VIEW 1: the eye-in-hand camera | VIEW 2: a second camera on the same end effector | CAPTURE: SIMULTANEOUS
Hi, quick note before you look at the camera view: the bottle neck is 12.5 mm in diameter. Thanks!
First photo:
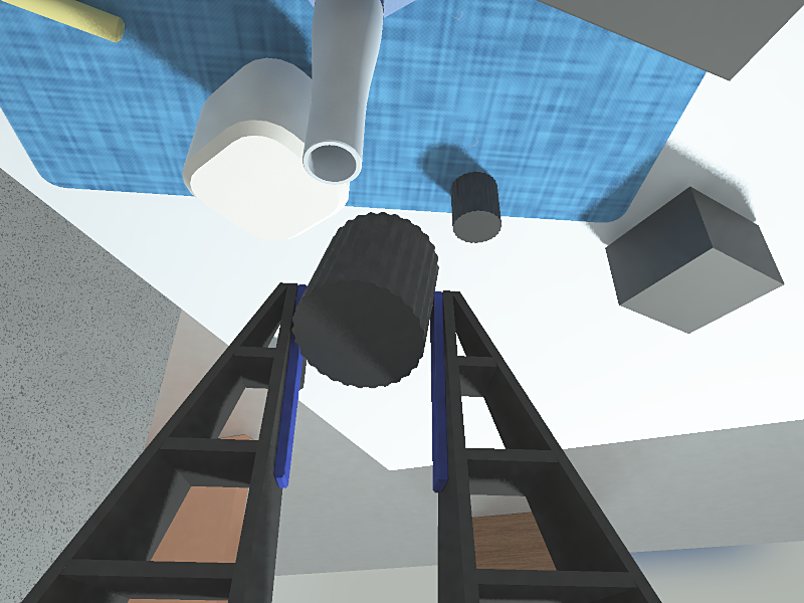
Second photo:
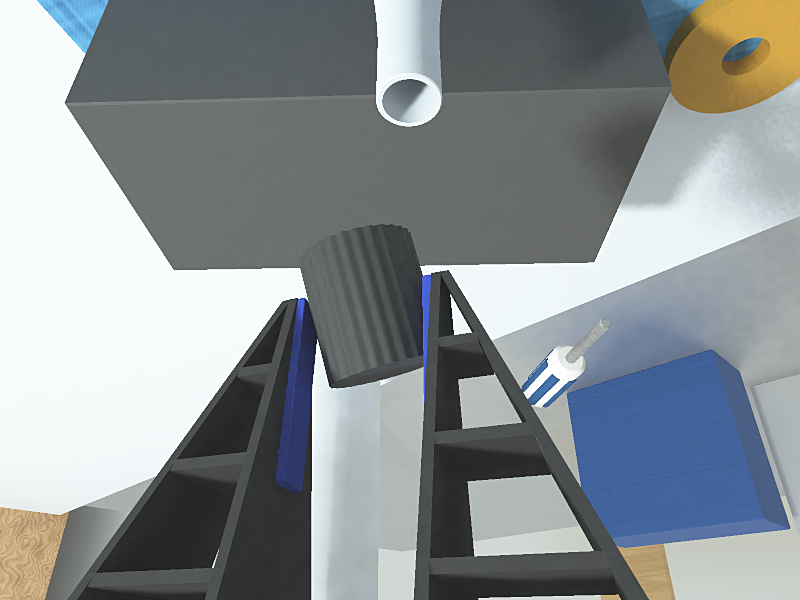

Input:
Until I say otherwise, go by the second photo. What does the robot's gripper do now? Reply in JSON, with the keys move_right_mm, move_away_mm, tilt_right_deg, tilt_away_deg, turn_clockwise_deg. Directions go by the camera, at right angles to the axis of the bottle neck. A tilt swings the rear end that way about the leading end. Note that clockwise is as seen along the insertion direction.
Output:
{"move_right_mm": 9.2, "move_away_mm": -7.8, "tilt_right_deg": -16, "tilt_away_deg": -17, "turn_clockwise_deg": 0}
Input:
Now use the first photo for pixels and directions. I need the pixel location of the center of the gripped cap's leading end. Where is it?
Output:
[383, 263]
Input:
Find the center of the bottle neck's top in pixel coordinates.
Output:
[332, 164]
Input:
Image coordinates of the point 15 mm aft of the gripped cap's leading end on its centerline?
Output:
[367, 310]
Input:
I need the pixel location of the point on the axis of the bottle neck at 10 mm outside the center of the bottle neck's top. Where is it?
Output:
[328, 198]
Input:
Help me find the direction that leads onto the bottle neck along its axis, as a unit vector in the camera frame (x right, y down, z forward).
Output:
[0.01, -0.83, 0.56]
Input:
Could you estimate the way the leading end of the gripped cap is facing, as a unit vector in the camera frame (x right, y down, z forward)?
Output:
[0.14, -0.55, 0.82]
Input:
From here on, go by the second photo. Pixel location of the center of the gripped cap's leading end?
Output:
[355, 249]
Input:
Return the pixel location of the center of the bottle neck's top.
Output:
[409, 101]
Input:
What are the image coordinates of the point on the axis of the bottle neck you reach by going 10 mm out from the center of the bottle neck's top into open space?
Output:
[409, 139]
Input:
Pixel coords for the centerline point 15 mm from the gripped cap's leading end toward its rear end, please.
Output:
[377, 331]
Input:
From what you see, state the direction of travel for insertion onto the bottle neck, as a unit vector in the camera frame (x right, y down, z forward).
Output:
[0.00, -0.86, 0.51]
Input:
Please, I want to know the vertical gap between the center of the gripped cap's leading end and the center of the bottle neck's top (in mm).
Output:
28.8
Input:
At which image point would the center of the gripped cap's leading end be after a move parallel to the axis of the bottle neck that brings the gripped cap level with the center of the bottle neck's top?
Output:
[361, 131]
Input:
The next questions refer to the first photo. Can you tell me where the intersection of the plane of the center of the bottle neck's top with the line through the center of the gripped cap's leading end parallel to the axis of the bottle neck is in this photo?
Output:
[387, 152]
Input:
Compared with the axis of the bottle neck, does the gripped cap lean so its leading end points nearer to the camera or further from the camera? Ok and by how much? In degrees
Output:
20.8 deg further
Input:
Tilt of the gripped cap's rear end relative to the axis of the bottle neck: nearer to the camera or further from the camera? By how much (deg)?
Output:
20.8 deg nearer
